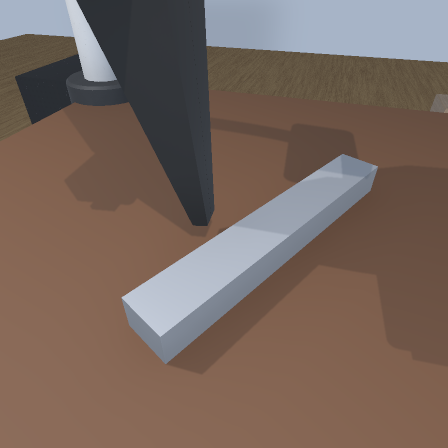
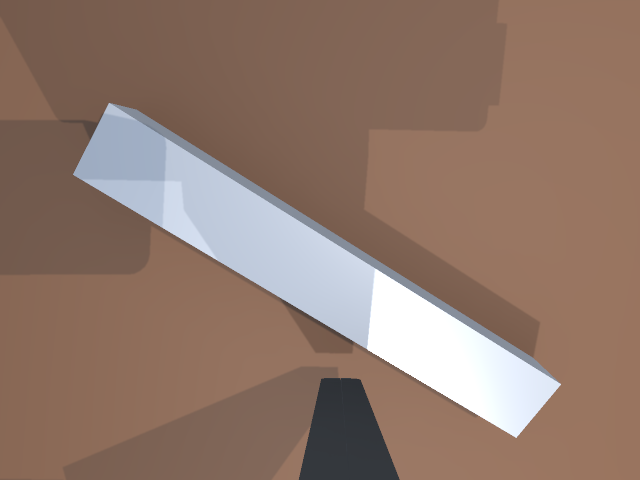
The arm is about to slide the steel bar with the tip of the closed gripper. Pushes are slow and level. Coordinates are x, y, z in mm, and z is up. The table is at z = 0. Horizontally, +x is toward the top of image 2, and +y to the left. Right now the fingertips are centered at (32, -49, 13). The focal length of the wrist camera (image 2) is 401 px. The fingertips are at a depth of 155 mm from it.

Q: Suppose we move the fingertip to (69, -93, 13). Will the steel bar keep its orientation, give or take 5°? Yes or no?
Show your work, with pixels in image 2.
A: The push goes from (340, 385) to (461, 293).
In image 2, it goes mostly right.
The center of mass is at (330, 277).
The push's line passes below the center of mass.
Pushing right, below the center of mass, turns it counterclockwise.
Answer: No

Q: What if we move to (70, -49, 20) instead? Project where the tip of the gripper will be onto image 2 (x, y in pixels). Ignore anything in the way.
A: (342, 299)

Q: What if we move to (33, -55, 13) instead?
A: (356, 382)
